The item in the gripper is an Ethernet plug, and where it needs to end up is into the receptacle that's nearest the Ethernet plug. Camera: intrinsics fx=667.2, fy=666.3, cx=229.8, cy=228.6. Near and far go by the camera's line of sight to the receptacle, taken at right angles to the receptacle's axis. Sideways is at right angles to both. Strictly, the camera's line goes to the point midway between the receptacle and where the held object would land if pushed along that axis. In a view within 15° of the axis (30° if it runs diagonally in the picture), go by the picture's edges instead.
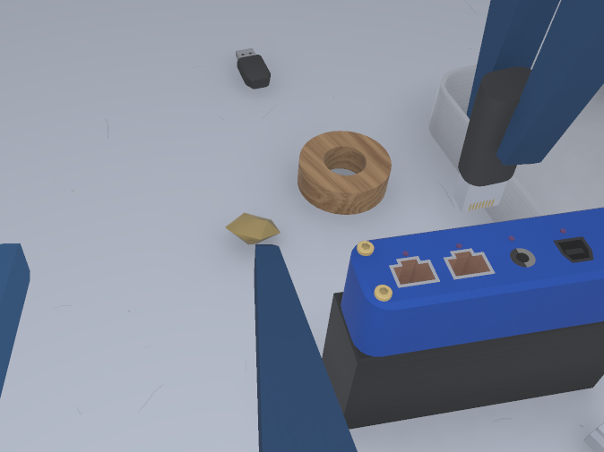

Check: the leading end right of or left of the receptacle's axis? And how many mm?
5 mm left
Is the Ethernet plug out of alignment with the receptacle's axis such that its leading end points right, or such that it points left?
Right
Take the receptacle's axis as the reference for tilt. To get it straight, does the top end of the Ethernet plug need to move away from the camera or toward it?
Away
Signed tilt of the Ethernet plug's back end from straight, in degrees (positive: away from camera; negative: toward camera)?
-9°
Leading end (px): (475,201)
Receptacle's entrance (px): (468,265)
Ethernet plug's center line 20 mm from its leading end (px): (488,158)
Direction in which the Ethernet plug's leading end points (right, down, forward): [0.12, 0.56, 0.82]
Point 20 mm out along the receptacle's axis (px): (485,226)
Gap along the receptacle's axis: 30 mm
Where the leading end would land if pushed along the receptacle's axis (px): (452,262)
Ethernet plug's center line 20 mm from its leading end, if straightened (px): (494,152)
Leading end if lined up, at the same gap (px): (494,204)
